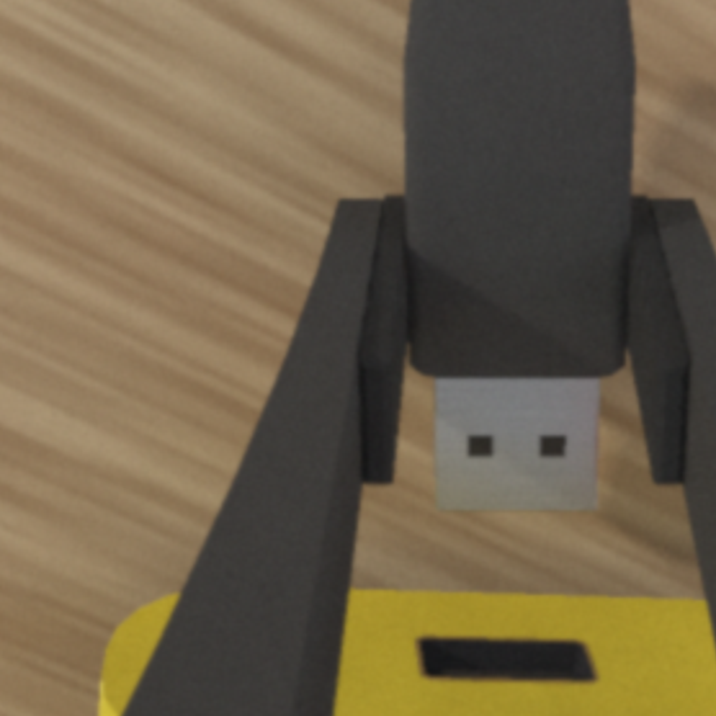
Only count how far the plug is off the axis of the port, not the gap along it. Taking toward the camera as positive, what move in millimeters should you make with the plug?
4 mm
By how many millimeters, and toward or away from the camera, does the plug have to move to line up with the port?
4 mm toward the camera.
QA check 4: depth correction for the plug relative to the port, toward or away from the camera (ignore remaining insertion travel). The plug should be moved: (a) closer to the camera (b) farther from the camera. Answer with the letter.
a
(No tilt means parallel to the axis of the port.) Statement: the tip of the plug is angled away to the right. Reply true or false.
true
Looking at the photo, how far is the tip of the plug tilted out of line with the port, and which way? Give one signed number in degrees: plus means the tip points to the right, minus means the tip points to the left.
6°
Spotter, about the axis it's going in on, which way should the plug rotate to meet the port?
Counterclockwise
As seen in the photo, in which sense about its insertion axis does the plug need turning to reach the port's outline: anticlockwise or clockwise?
anticlockwise
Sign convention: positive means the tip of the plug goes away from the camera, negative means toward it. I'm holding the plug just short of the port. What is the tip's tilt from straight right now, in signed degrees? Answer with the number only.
9
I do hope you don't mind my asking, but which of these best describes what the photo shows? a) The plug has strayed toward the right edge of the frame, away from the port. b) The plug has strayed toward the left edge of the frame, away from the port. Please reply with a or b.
b
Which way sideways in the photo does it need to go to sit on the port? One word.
right
